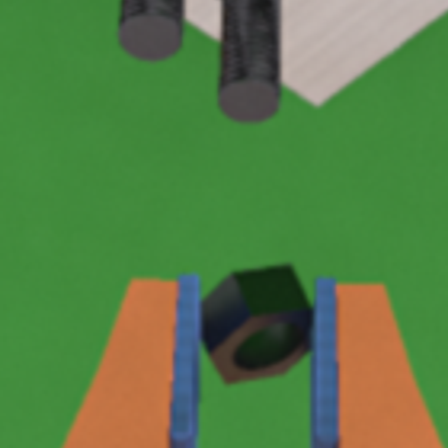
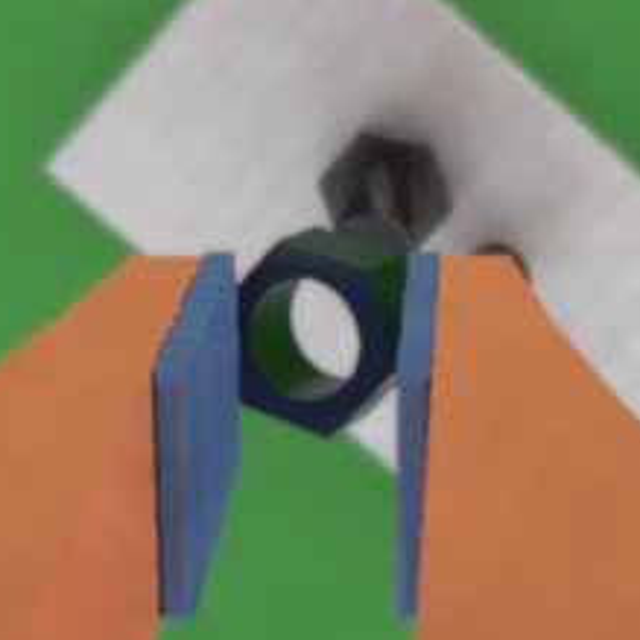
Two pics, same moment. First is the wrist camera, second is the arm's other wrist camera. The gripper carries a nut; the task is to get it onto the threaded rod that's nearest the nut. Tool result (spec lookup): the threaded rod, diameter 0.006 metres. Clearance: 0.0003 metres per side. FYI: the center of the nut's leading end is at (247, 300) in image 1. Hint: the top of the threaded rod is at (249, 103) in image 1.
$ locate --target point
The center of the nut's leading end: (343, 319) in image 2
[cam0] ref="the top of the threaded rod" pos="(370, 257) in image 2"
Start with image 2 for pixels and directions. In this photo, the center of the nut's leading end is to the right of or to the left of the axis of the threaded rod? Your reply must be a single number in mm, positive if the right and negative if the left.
-0.2
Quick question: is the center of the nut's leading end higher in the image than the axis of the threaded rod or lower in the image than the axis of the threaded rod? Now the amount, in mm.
2.0 mm higher
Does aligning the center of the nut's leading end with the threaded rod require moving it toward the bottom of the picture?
yes
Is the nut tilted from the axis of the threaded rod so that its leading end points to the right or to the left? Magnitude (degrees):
21 degrees right
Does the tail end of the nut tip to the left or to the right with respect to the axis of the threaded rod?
left
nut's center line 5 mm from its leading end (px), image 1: (267, 346)
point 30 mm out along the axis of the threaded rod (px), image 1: (243, 368)
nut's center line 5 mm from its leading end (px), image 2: (303, 339)
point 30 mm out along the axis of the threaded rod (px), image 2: (335, 404)
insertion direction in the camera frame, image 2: [0.00, -0.09, 1.00]
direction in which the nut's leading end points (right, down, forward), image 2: [0.37, -0.03, 0.93]
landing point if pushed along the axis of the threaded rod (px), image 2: (367, 229)
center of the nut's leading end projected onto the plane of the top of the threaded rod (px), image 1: (251, 118)
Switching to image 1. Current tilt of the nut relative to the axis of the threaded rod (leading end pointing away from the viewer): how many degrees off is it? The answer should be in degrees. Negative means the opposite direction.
-3
